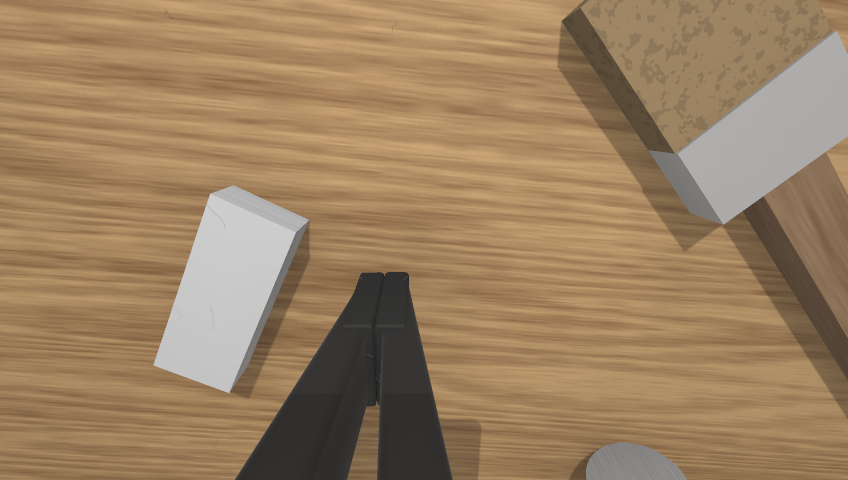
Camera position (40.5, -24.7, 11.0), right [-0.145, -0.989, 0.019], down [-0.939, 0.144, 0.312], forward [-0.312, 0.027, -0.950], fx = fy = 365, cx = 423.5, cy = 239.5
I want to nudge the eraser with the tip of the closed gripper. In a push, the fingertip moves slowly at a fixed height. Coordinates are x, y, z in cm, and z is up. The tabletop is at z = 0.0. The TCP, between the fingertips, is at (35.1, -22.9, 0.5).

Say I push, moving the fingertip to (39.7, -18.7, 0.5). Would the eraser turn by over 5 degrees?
Yes.
